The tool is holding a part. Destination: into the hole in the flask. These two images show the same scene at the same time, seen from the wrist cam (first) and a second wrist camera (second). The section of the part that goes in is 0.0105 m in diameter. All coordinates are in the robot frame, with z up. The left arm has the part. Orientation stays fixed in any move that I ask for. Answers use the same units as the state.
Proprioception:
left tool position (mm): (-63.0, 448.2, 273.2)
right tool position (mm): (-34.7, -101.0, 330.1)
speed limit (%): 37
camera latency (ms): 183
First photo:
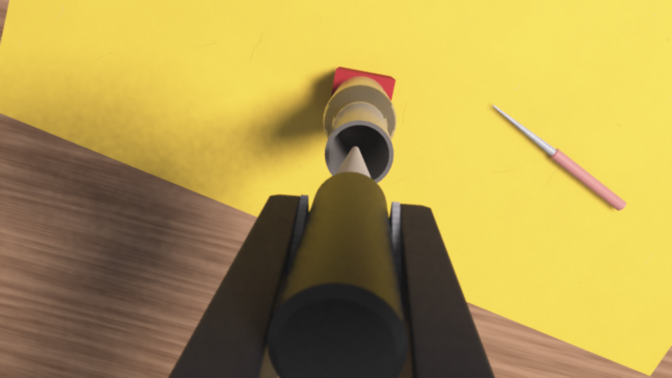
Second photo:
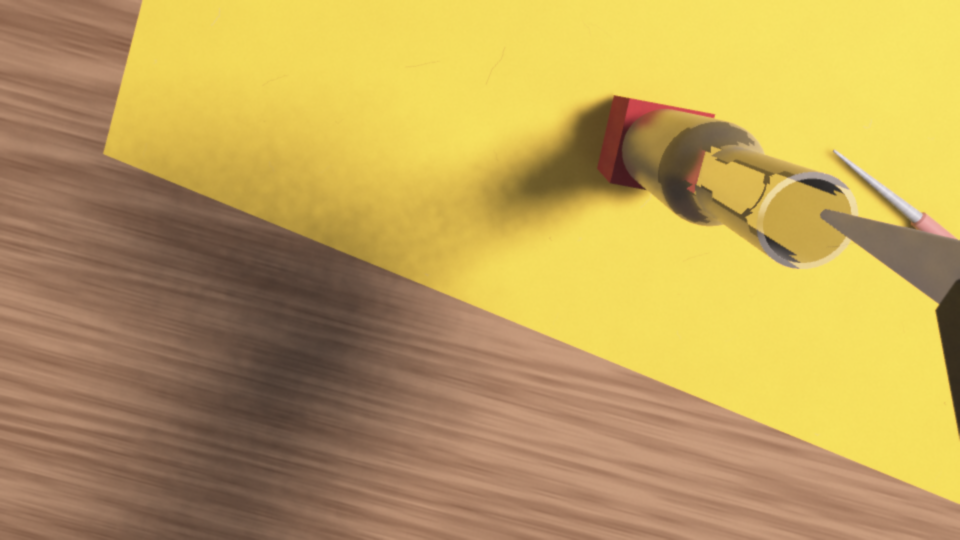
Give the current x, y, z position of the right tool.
(-34.7, -101.0, 330.1)
